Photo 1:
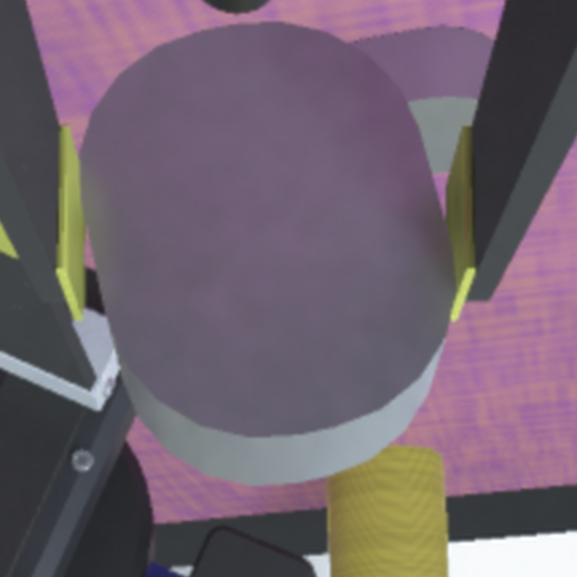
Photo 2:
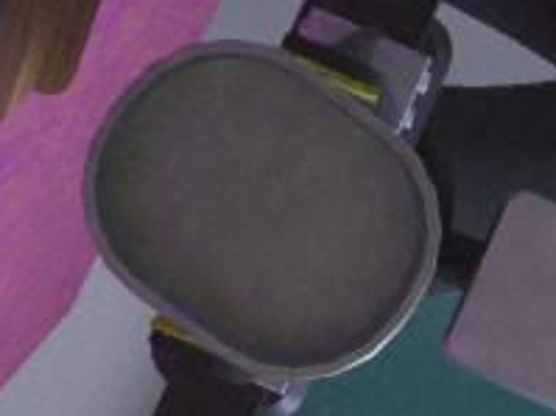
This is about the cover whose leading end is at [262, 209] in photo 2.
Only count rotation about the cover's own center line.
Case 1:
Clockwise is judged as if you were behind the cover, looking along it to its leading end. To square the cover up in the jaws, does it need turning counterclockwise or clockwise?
clockwise

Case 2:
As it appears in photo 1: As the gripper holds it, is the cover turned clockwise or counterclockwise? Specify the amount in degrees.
counterclockwise, 13°

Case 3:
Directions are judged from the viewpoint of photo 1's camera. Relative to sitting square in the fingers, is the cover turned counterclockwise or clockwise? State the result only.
counterclockwise
